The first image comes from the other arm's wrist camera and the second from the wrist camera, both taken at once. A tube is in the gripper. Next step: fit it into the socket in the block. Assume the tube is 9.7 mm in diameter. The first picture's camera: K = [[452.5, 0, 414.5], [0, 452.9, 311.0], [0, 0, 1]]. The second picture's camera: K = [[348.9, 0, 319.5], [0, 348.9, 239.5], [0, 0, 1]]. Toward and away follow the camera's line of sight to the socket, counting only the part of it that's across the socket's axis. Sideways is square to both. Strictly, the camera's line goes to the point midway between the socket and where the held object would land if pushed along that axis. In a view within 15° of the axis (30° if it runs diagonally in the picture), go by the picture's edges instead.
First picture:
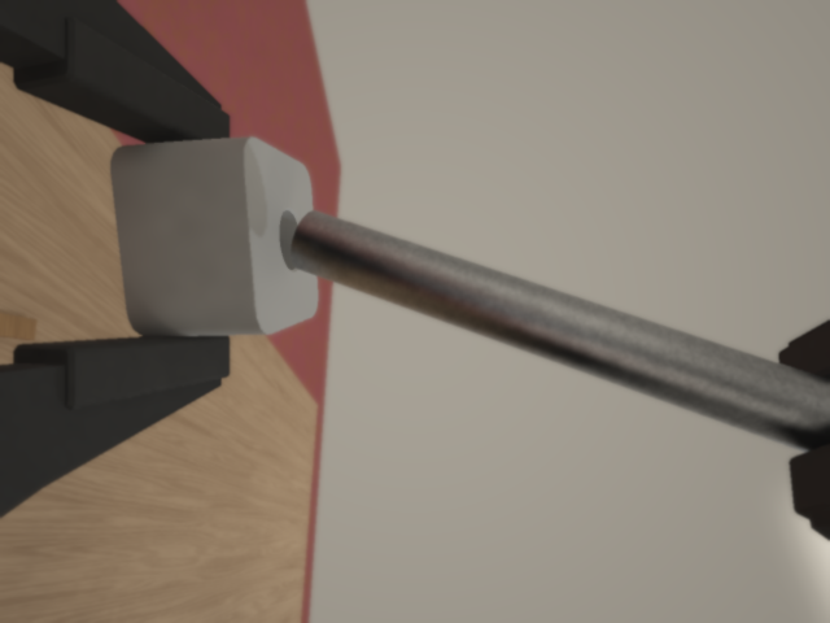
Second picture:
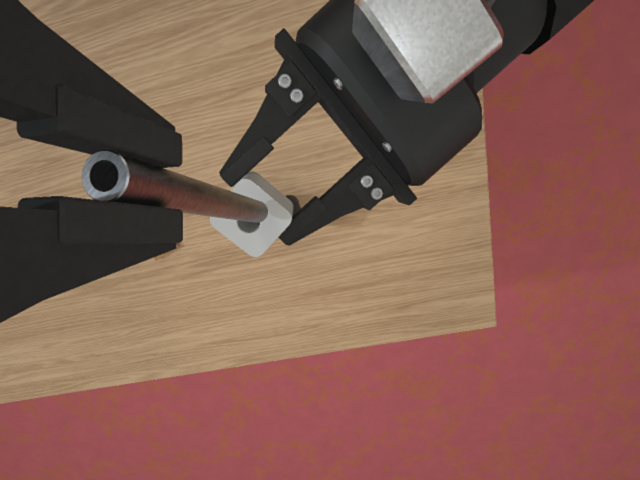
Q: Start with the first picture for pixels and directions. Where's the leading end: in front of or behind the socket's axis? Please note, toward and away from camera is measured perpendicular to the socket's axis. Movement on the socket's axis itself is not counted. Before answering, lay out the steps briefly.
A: The first picture: leading end at [308, 240], socket at [292, 240]
The second picture: leading end at [257, 211], socket at [248, 222]
Let g be the gap along the axis, d the offset away from the first picture's camera, and s the offset downward in the first picture
s ≈ 0.1 mm
In the first picture it looks 2.4 mm out along the axis: 0.93 g + 0.36 d = 2.4
In the second picture it looks -5.9 mm out along the axis: 0.34 g + 0.93 d - 0.14 s = -5.9
Solving: g = 5.9 mm, d = -8.5 mm
Answer: In front
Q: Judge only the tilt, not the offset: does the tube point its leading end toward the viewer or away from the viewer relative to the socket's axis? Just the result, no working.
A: Away
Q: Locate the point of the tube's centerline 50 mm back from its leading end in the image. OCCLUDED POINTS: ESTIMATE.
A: [629, 351]
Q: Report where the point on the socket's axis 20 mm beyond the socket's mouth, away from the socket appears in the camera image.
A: [403, 235]
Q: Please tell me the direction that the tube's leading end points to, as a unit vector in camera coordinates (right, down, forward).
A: [-0.92, -0.33, 0.20]
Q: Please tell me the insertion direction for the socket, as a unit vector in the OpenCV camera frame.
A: [-0.99, 0.02, 0.11]
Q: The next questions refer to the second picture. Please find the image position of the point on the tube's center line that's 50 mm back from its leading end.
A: [204, 199]
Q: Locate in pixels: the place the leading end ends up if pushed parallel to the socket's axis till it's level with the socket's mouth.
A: [259, 208]
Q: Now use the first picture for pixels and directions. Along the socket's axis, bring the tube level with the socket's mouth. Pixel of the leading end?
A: [272, 241]
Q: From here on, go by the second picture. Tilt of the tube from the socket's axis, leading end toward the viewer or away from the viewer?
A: Away
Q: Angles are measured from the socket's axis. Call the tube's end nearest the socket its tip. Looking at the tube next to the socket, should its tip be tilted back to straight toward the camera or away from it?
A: Its tip should be tilted back toward the camera.
